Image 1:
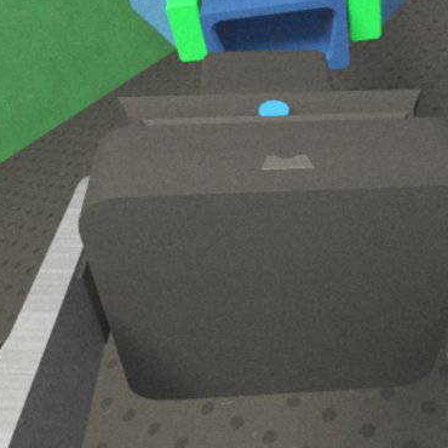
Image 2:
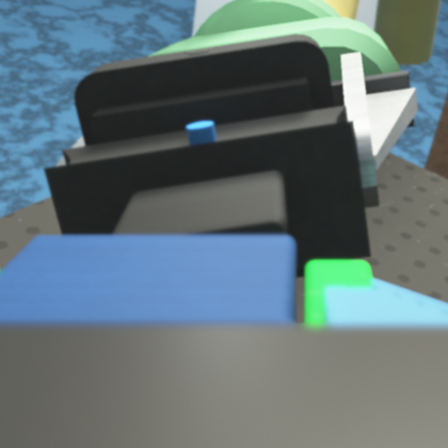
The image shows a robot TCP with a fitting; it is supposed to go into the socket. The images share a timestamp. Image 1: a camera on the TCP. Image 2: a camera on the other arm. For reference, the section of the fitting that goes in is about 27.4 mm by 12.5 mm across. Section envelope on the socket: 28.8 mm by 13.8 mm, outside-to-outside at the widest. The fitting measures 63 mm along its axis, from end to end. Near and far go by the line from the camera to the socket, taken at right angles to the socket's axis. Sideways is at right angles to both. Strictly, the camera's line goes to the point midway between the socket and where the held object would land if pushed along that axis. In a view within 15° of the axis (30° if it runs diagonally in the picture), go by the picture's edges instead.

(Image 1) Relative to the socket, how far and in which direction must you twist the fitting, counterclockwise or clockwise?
Twist it 8° counterclockwise.
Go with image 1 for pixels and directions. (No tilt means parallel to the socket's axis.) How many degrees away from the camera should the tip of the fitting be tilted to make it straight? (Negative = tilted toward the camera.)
-2°
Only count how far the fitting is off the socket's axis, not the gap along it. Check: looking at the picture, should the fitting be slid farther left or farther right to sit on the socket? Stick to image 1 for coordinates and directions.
Farther right
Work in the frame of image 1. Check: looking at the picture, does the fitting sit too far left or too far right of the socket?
Too far left
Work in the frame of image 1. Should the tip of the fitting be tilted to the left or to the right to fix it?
The tip should be tilted to the right.
